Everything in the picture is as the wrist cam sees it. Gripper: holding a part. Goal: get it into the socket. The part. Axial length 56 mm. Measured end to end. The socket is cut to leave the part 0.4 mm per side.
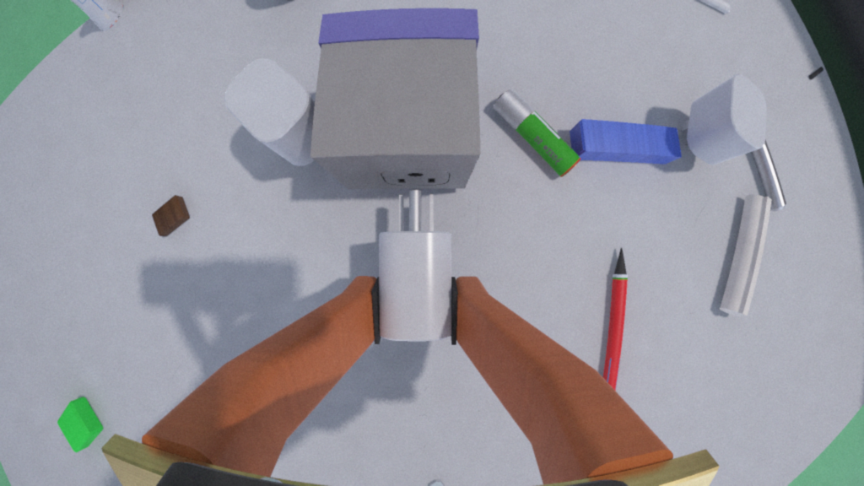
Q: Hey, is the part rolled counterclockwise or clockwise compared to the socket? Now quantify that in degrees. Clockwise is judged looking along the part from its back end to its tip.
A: 0 degrees

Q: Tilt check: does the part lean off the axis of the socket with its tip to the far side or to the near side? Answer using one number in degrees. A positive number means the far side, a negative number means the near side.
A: 0
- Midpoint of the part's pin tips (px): (415, 192)
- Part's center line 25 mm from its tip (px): (416, 254)
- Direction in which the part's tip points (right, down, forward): [-0.01, -1.00, 0.05]
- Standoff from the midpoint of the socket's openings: 6 mm
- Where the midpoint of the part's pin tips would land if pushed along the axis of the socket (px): (416, 177)
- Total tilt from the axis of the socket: 0 degrees
